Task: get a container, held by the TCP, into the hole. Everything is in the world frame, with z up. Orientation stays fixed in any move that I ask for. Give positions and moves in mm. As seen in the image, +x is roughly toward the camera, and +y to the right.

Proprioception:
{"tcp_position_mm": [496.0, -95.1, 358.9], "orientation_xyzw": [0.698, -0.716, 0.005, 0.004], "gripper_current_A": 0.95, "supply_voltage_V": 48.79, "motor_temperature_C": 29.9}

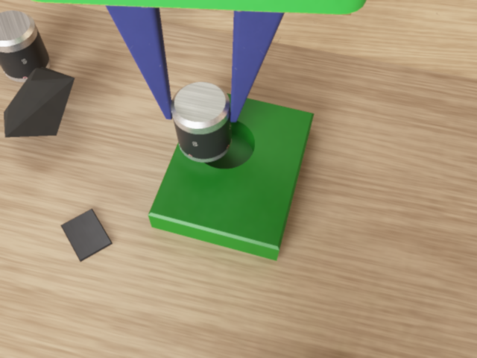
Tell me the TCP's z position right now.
358.9

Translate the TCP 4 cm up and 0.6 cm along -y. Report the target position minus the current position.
[0.0, -6.0, 40.0]

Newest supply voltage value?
48.79 V

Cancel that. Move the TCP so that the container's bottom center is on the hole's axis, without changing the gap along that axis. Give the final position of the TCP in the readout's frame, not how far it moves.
[496.2, -84.6, 358.9]
